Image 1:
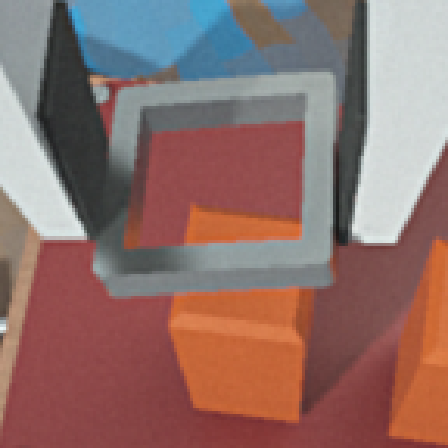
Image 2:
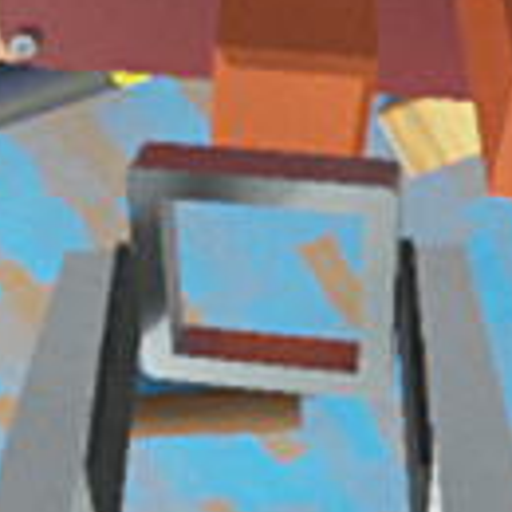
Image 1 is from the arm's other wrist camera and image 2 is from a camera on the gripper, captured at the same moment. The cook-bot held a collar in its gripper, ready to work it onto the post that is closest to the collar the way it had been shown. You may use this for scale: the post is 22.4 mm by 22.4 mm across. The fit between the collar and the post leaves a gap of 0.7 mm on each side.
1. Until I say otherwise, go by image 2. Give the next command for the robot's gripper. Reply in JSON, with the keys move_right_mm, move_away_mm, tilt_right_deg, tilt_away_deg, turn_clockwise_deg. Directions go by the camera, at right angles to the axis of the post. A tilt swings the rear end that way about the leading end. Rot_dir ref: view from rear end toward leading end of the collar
{"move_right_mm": 2.0, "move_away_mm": 0.3, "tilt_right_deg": 9, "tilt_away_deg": 6, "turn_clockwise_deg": 7}
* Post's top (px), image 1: (246, 268)
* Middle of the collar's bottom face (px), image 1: (226, 193)
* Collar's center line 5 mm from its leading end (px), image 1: (218, 174)
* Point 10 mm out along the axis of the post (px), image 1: (244, 244)
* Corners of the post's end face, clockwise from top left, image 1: (200, 211), (309, 225), (293, 327), (181, 312)
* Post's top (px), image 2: (289, 126)
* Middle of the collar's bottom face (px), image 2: (271, 258)
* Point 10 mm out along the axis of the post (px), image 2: (289, 172)
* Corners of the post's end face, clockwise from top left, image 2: (228, 67), (363, 78), (347, 183), (219, 172)
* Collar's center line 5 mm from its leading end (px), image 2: (264, 282)
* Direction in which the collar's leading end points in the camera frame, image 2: [0.15, -0.54, 0.83]
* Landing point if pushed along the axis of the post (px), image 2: (275, 124)
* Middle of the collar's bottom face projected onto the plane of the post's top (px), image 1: (234, 265)
